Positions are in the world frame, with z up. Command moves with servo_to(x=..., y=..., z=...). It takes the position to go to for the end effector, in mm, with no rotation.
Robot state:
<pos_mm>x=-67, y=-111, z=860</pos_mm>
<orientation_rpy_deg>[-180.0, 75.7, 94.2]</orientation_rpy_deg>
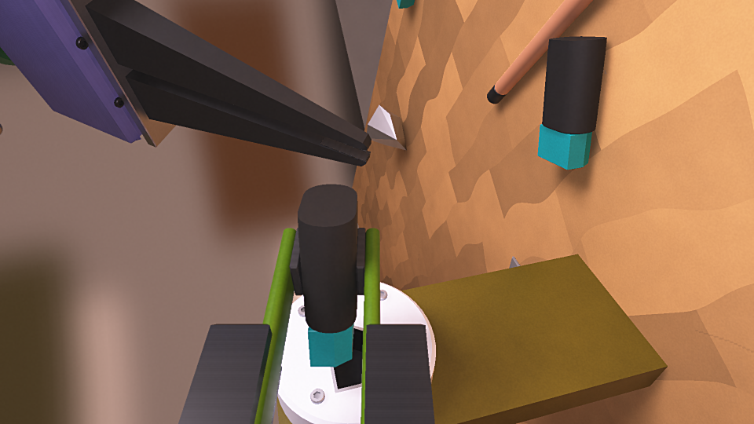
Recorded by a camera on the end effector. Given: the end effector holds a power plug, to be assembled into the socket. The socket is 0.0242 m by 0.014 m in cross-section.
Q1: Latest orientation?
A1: [-180.0, 75.7, 94.2]
